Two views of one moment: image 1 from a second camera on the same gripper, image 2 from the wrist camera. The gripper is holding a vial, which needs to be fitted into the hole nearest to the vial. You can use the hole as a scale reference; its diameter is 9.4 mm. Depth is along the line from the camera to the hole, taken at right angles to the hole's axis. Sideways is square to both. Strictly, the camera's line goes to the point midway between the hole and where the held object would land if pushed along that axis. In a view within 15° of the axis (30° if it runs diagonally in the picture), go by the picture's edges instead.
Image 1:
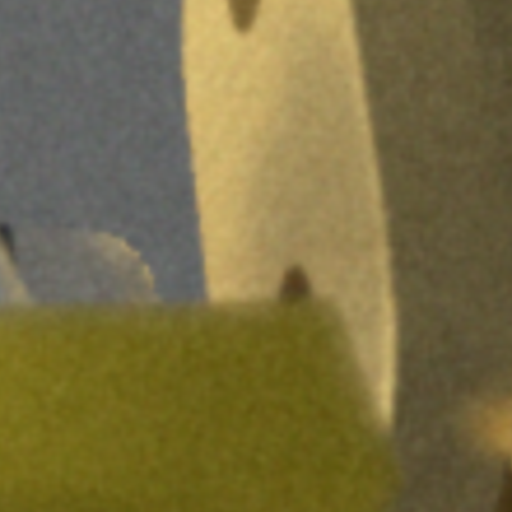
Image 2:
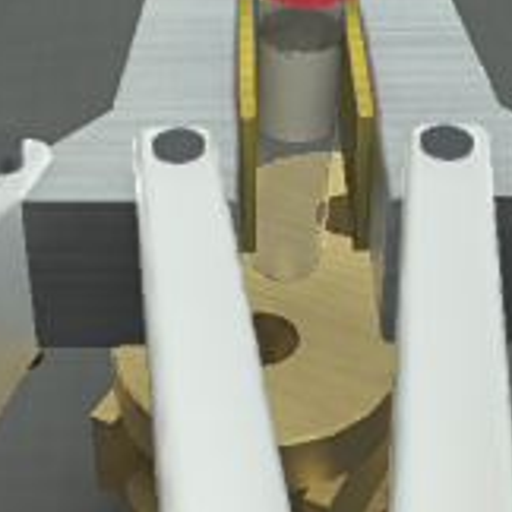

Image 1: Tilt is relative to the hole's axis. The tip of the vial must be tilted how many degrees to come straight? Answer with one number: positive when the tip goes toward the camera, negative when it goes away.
+4°

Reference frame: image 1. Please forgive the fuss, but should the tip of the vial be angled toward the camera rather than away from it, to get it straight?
Yes

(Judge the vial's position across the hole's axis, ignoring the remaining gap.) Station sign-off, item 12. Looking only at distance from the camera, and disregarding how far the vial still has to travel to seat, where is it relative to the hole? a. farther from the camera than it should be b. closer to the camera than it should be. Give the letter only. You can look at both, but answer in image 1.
b

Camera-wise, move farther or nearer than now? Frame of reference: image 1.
Farther

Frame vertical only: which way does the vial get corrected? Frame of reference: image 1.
Toward the bottom

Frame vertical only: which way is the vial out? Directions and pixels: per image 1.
Toward the top
